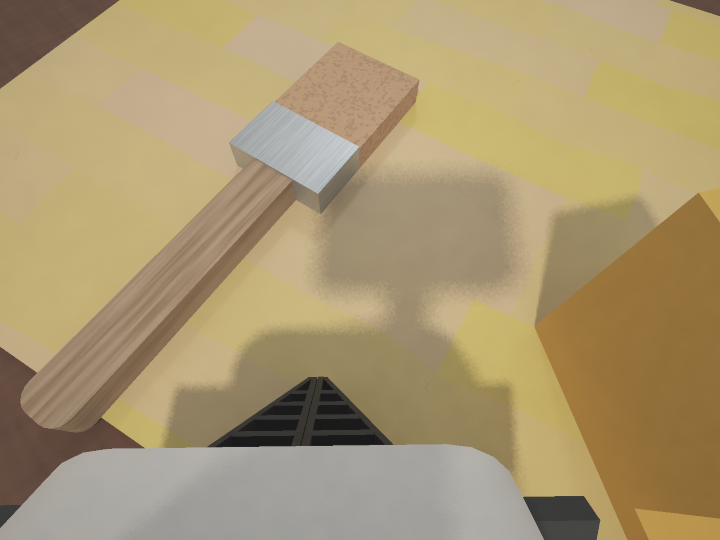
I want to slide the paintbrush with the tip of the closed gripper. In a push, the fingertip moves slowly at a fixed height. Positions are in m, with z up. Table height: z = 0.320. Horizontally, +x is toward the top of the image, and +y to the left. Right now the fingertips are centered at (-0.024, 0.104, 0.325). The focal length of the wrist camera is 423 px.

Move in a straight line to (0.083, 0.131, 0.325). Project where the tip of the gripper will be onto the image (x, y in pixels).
(264, 120)

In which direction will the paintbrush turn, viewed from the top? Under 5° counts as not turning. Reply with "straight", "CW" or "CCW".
straight
